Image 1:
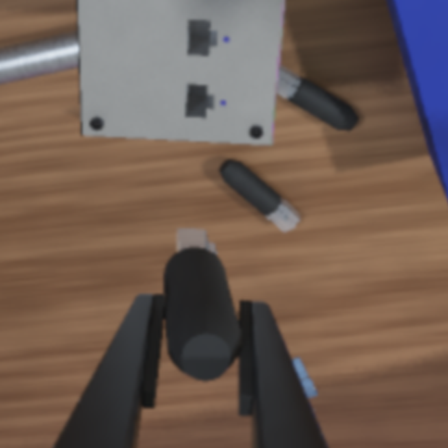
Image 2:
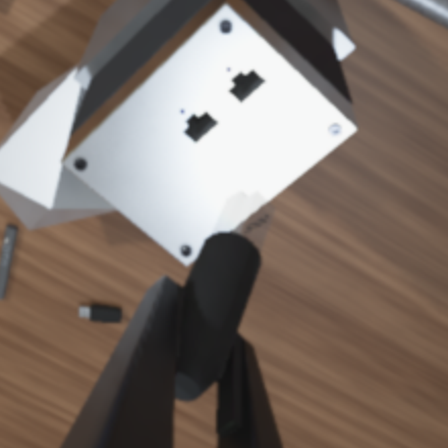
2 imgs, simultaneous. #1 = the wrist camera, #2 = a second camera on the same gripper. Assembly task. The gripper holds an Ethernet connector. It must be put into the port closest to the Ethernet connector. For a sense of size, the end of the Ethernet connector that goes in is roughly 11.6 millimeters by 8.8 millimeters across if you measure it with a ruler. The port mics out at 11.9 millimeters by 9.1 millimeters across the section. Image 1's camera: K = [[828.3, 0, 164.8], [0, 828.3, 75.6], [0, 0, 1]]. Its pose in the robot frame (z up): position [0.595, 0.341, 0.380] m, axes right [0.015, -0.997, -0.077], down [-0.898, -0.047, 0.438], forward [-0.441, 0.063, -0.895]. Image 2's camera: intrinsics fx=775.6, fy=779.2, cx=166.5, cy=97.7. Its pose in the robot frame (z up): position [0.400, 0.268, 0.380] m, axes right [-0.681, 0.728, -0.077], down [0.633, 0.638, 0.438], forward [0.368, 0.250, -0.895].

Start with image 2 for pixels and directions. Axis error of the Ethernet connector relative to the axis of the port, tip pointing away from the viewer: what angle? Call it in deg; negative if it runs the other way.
-8
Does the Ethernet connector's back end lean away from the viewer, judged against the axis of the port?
Yes
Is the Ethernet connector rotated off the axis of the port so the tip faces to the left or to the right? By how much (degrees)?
Right, 17°
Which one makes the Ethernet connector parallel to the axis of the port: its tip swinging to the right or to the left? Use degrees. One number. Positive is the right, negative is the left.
-17
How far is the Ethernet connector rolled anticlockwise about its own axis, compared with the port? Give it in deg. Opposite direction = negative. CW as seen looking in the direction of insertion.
0
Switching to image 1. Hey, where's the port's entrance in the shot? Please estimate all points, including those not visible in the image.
[196, 101]
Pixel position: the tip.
[190, 252]
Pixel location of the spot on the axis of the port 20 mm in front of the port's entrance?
[193, 132]
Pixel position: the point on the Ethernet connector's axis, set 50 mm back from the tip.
[205, 354]
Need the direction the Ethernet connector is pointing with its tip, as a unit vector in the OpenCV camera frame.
[-0.02, -0.15, 0.99]
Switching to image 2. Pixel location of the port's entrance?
[247, 86]
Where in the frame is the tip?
[249, 208]
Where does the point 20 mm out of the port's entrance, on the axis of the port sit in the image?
[248, 114]
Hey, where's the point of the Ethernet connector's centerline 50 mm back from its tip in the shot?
[180, 381]
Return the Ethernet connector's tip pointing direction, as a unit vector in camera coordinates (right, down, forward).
[0.35, -0.55, 0.76]
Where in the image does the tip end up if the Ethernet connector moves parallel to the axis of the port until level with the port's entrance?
[245, 79]
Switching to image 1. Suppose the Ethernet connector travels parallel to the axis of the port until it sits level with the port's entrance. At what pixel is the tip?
[202, 104]
